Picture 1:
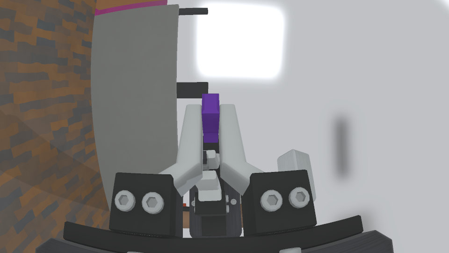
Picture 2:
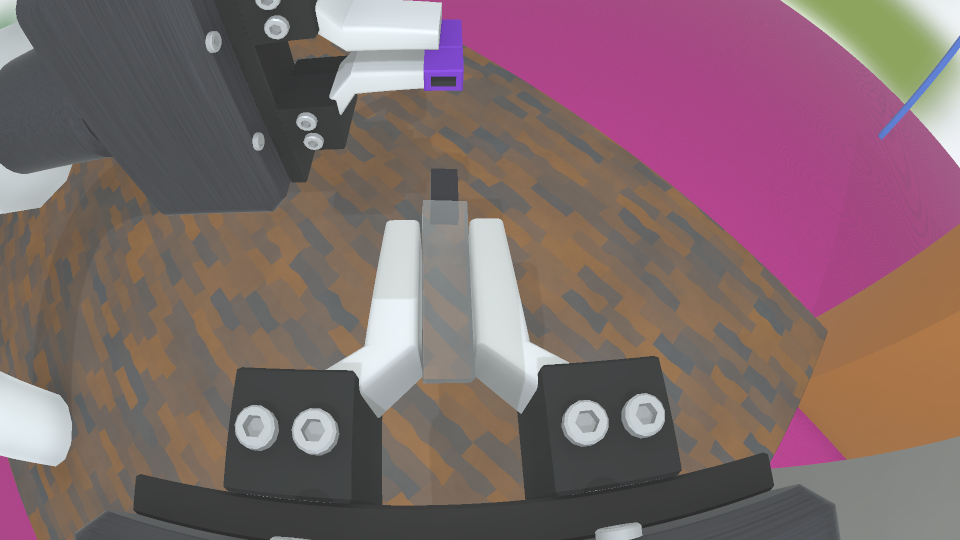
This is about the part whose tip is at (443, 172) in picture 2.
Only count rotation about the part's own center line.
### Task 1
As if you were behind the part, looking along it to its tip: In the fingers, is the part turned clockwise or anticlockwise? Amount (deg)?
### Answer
5° clockwise
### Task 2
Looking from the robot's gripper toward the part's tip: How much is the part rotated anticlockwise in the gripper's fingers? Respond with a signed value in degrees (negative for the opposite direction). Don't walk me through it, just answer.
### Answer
-5
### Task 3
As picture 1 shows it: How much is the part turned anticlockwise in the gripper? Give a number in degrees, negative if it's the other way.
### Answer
5
